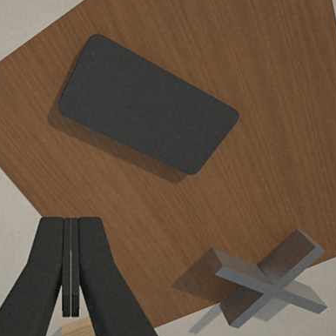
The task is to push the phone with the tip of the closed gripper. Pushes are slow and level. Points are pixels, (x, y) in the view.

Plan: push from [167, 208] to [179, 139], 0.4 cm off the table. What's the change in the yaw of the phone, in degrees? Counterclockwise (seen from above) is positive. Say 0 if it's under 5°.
19

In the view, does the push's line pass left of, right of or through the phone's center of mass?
Right of it

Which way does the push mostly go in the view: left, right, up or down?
up
